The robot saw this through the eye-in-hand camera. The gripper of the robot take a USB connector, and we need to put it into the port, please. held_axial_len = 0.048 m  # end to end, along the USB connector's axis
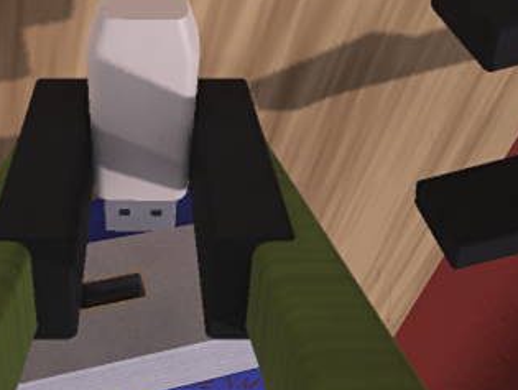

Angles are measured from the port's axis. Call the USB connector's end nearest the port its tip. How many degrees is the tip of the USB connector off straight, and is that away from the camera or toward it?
6.3°, away from the camera
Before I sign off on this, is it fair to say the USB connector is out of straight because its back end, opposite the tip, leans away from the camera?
No
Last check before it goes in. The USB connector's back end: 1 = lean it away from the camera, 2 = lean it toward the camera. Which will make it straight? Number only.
1
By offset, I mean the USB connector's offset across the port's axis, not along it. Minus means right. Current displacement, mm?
-5.0 mm
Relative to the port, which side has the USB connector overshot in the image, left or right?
Right
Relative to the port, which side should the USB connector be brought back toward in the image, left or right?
Left
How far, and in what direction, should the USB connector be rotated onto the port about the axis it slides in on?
13.8 degrees counterclockwise
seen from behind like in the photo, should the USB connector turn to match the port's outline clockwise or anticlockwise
anticlockwise
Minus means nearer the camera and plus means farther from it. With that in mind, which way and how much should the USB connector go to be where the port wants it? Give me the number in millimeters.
-1.3 mm
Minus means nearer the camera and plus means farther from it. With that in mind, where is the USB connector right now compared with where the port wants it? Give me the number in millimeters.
+1.3 mm
